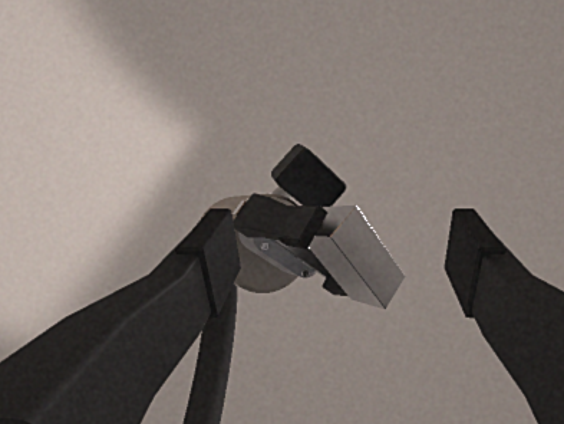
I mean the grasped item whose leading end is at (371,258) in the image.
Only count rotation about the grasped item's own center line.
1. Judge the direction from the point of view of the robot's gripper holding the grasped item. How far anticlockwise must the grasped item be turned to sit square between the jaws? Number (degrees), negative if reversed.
-13
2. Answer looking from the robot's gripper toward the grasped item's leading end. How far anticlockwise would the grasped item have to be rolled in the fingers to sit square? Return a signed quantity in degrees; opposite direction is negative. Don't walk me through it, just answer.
-13
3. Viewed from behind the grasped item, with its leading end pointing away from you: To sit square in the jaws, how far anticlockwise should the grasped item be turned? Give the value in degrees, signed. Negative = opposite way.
-13
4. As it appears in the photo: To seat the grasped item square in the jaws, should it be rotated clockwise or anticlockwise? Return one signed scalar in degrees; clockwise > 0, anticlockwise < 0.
-13
